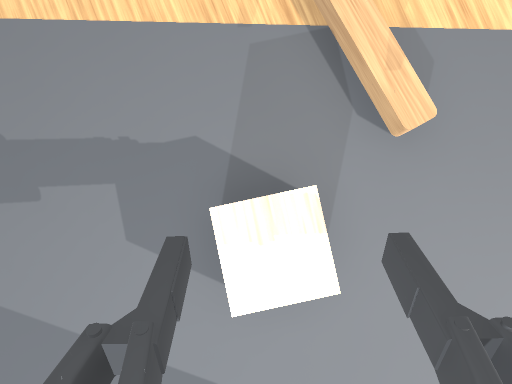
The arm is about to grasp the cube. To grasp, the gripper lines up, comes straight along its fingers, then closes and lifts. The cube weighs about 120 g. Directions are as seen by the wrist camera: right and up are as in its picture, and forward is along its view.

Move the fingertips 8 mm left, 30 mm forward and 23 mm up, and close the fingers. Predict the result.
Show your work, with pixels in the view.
Open fingertips: (185, 198) and (348, 196)
Their height above the table: 53 mm
Way in: clear.
The fingers overlap it by 13 mm from their tips.
Width at the pads: 60 mm
Once gripped, the pads press on it about 5° from head-on.
Weight: about 120 g
Center of mass: (272, 244)
The pads can hold that.
Answer: It's held firmly, and lifts cleanly.

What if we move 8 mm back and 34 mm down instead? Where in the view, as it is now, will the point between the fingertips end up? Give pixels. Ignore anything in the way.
(288, 330)

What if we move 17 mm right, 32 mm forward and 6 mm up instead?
(313, 228)
